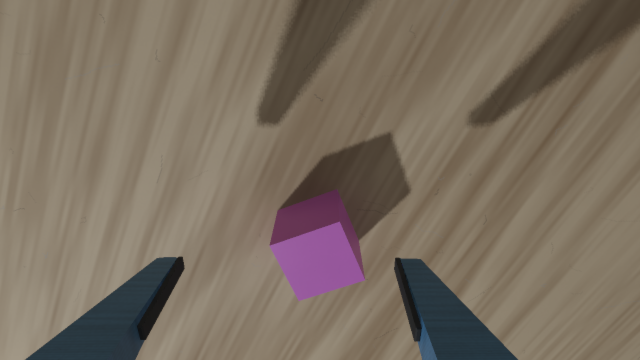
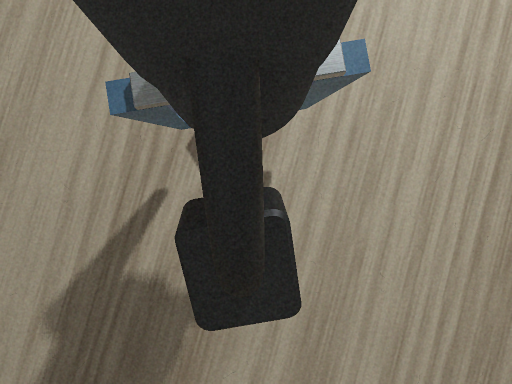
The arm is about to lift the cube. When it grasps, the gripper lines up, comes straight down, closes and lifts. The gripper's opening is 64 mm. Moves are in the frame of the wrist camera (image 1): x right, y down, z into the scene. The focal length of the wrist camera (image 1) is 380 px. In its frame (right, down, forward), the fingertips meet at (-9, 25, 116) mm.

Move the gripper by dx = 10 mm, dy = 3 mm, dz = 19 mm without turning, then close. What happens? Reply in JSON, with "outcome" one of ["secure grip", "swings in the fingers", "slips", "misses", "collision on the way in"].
{"outcome": "secure grip"}
